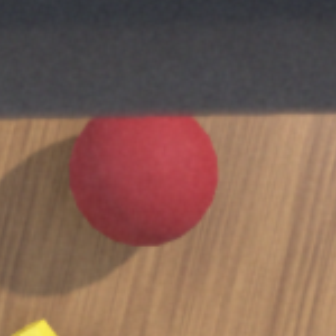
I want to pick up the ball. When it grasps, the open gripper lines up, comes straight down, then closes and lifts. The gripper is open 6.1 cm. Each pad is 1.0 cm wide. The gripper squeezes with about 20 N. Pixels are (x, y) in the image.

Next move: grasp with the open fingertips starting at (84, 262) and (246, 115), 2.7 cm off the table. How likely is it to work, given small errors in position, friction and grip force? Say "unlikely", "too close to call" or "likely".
too close to call
